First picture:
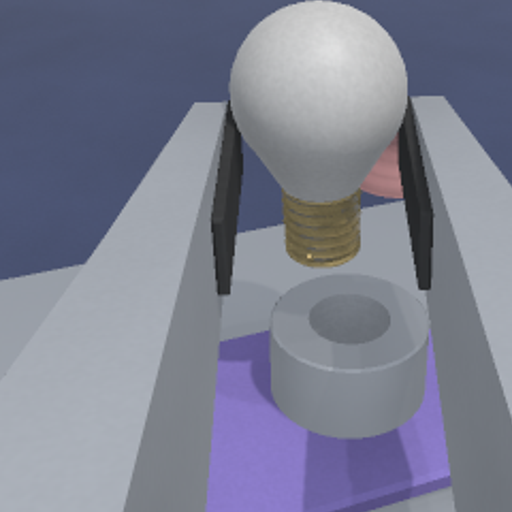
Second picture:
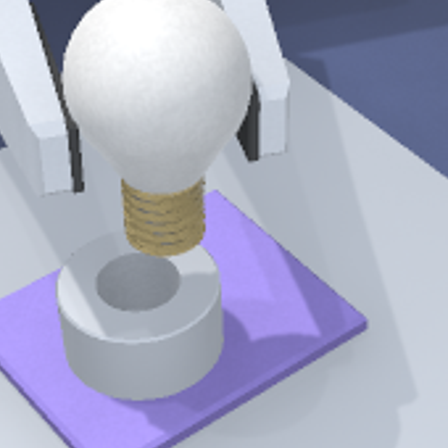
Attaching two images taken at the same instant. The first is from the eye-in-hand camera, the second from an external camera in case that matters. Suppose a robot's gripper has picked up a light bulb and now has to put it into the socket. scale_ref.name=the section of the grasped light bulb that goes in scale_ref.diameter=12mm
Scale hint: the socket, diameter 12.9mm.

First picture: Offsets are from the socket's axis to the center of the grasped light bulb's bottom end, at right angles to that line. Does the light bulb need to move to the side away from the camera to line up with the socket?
No

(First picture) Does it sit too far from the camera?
Yes.

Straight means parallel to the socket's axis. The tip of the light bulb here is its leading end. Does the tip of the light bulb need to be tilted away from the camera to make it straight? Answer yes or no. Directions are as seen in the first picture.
no

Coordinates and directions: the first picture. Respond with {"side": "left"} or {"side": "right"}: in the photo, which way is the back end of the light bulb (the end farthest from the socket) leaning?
{"side": "left"}

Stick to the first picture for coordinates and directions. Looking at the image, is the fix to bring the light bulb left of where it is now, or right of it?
The fix is to bring it right.

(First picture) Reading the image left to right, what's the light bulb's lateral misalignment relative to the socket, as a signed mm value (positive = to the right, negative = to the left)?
-4.4 mm
